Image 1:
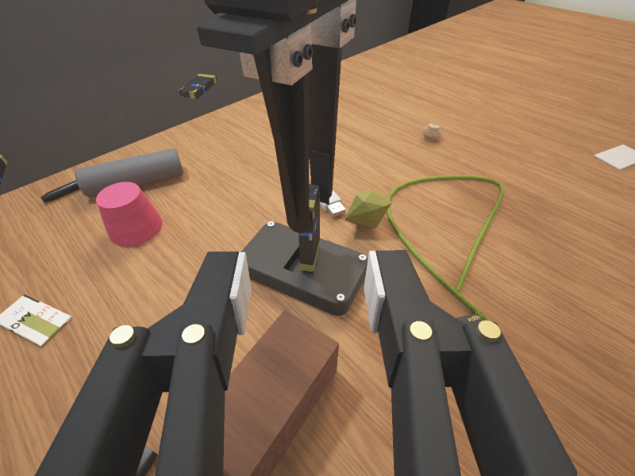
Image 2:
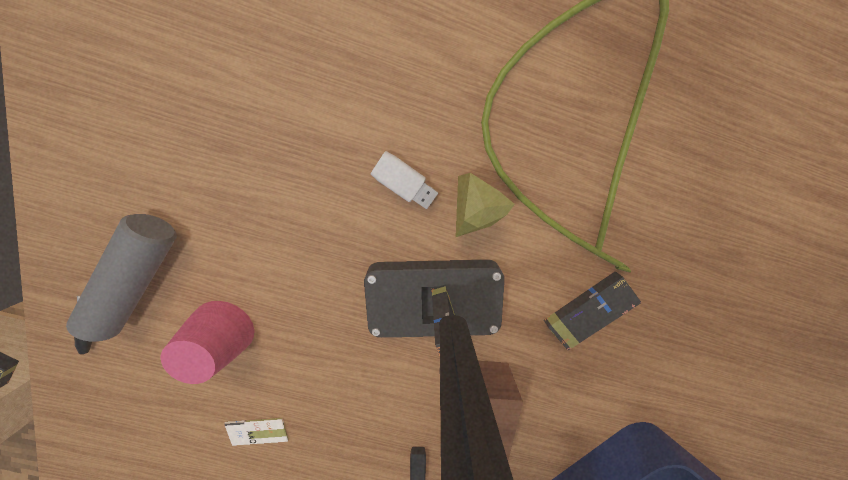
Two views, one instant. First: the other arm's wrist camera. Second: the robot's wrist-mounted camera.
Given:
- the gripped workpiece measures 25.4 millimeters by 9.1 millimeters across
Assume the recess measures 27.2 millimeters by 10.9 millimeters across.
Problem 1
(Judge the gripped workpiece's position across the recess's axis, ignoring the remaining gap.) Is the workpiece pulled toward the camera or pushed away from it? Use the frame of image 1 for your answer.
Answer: pulled
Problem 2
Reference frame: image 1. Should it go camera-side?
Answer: No.
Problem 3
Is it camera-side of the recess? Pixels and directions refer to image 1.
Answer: Yes.
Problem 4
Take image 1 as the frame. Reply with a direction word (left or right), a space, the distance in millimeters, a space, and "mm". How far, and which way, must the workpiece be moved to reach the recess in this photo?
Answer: left 8.6 mm
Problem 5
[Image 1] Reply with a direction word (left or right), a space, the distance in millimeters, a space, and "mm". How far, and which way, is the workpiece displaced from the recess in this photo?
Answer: right 8.6 mm
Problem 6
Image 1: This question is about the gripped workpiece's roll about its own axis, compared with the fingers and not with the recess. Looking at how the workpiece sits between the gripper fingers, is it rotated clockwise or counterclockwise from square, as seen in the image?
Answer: Counterclockwise
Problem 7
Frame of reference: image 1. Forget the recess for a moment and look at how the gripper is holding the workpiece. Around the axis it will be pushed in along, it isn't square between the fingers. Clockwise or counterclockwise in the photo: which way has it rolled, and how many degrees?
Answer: counterclockwise, 17 degrees
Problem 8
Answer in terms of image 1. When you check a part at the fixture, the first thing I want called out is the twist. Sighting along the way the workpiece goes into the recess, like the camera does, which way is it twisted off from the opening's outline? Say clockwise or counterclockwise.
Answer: counterclockwise
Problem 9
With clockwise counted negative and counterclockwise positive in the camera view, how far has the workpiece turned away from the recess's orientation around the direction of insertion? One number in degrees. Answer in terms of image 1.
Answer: +17°
